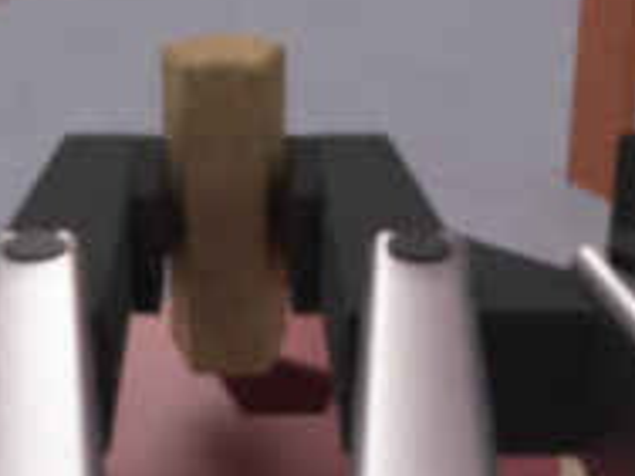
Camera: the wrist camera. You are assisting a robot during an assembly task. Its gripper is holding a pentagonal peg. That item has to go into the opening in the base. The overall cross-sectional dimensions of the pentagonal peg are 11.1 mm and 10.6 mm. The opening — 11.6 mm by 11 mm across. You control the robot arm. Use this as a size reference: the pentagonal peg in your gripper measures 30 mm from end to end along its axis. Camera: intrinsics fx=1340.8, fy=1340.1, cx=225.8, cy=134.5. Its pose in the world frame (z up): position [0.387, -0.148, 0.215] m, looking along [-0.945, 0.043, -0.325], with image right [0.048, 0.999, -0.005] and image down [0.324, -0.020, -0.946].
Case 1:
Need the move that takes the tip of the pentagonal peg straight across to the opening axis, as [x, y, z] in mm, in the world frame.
[-0.9, 5.1, 0.0]

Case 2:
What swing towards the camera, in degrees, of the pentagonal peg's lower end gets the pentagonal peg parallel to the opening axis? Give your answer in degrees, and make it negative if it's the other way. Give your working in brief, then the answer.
If it were straight, the pentagonal peg would be seen about 62° from end-on
It's seen about 60° from end-on
Its tail end leans 62 - 60 = 2° closer to the camera, so its lower end points farther from the camera
Answer: 2

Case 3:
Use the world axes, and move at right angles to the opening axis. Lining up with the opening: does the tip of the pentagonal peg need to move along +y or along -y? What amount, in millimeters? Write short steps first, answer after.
Move right ≈ 5.0 mm, along [0.07, 1.00, 0.00]
Move farther from the camera ≈ 1.2 mm, along [-1.00, 0.07, 0.00]
y: 5.0 × 1.0 + 1.2 × 0.07 = 5.1 mm
Answer: +y, 5.1 mm

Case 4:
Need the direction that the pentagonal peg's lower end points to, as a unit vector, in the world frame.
[-0.03, 0.02, -1.00]

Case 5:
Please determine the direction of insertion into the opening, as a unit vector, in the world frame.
[0.00, 0.00, -1.00]

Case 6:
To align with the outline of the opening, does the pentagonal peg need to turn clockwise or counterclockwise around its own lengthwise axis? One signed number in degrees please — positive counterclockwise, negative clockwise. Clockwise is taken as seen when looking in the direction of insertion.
1

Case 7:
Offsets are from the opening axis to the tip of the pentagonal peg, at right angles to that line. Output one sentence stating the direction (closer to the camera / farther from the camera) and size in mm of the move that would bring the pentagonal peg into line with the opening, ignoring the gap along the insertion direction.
Move it 1.2 mm farther from the camera.

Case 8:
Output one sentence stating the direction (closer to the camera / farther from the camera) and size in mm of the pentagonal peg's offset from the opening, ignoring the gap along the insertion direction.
The pentagonal peg is 1.2 mm closer to the camera.

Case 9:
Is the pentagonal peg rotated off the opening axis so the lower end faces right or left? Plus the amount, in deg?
Right, 1°

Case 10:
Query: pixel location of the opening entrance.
(281, 386)

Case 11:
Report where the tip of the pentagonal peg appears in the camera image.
(229, 351)

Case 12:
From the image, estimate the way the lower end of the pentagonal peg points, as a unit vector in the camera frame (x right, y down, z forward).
[0.02, 0.94, 0.35]

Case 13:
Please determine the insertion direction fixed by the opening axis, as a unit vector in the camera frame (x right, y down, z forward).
[0.01, 0.95, 0.32]

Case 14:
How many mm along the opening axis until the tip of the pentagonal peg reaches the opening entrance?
4.3 mm

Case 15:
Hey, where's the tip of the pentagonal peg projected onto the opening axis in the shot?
(282, 346)

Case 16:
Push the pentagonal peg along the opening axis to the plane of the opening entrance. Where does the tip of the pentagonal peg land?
(229, 392)
